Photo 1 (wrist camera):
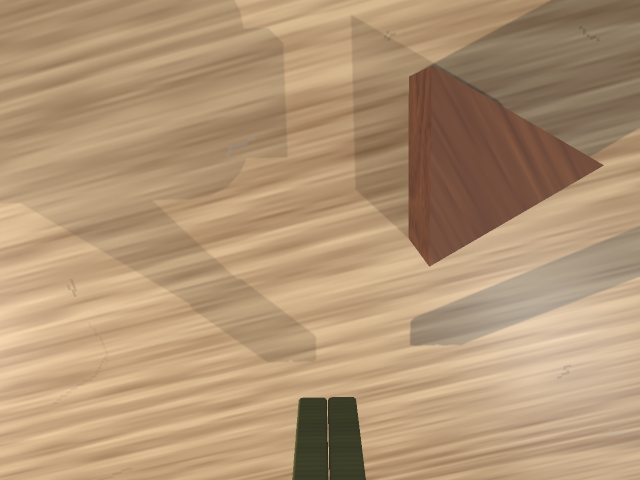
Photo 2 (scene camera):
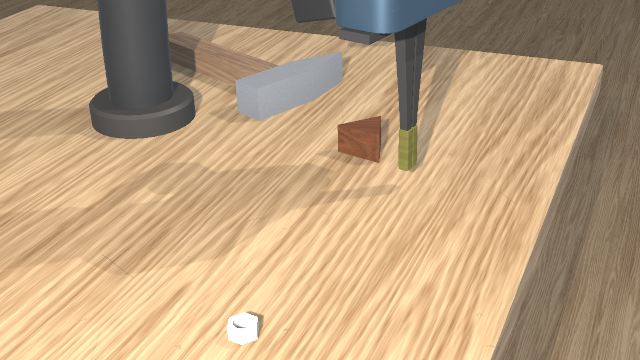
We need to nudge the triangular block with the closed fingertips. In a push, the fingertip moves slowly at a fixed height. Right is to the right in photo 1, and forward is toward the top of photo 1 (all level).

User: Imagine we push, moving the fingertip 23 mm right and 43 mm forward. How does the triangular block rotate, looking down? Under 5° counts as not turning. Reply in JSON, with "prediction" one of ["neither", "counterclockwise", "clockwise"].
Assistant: {"prediction": "neither"}

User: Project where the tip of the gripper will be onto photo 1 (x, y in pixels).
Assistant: [435, 235]

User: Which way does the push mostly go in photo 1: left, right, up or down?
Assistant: up

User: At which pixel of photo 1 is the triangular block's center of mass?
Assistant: [469, 163]
